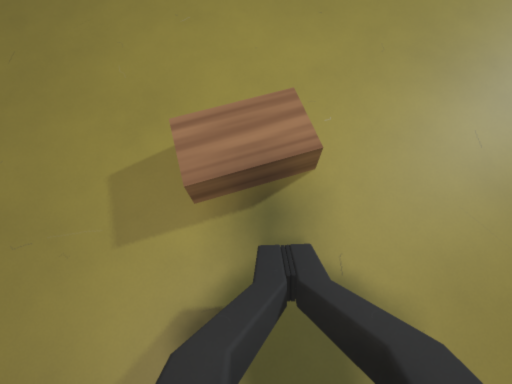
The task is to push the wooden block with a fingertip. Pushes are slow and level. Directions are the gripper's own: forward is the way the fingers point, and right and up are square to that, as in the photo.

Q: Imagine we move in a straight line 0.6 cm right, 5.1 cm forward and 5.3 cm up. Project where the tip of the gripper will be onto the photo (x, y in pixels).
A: [285, 109]

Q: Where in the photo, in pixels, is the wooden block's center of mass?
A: [244, 144]

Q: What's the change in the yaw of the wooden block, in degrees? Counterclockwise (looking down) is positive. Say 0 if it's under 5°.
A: 44

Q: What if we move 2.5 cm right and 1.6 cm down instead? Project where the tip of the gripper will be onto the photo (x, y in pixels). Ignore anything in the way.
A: [344, 289]
